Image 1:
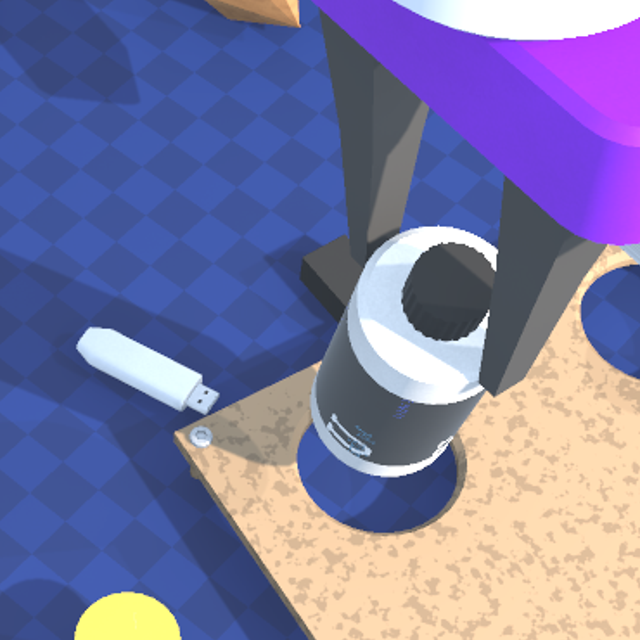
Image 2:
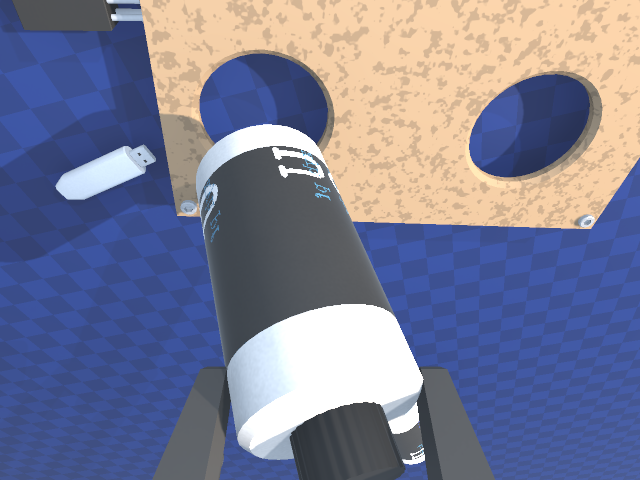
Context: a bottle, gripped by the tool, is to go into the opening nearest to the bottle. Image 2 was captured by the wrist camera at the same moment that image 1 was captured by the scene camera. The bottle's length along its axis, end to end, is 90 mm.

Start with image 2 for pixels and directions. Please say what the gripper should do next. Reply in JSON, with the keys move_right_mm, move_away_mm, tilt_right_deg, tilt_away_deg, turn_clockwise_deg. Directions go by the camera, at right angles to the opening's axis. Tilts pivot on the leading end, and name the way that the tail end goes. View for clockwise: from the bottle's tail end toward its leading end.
{"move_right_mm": -0.3, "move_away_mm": -2.7, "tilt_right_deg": -14, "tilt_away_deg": -4, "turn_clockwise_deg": 0}
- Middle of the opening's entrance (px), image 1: [378, 458]
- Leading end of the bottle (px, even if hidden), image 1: [382, 407]
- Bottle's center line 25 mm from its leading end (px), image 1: [400, 377]
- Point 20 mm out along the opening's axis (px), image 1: [386, 420]
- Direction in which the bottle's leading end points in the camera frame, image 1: [-0.06, 0.33, 0.94]
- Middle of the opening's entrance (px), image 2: [264, 121]
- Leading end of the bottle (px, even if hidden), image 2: [260, 175]
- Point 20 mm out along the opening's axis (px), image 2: [261, 152]
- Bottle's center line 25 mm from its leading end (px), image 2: [278, 234]
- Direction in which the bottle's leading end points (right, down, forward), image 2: [-0.28, -0.74, 0.61]
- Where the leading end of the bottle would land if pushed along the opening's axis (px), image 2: [264, 127]
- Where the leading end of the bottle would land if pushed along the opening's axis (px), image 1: [370, 462]
